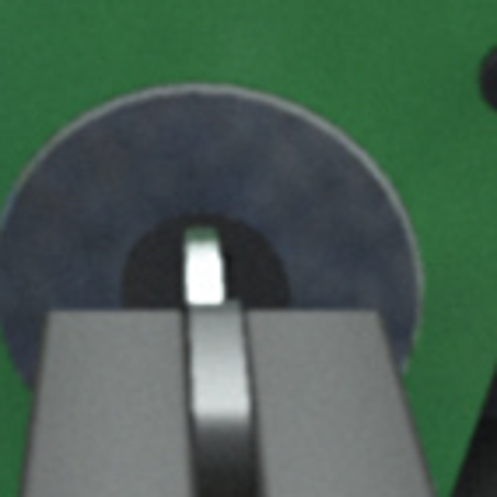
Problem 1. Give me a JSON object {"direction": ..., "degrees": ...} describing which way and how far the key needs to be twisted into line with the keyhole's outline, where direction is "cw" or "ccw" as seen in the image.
{"direction": "cw", "degrees": 16}
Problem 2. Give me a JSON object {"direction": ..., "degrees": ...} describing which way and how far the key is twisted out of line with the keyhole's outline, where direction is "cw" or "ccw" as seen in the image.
{"direction": "ccw", "degrees": 16}
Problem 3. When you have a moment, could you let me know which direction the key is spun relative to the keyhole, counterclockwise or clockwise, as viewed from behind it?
Counterclockwise
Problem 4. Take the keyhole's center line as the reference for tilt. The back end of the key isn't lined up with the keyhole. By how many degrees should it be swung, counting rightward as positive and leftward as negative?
-6°
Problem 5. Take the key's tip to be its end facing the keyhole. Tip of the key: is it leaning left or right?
Left.
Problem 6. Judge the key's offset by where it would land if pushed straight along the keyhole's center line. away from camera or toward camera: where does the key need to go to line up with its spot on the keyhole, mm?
away from camera, 7 mm
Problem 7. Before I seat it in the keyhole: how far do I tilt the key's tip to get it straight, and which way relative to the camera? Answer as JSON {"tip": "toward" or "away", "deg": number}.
{"tip": "away", "deg": 4}
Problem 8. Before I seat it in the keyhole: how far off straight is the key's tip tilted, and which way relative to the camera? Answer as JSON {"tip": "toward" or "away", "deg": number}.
{"tip": "toward", "deg": 4}
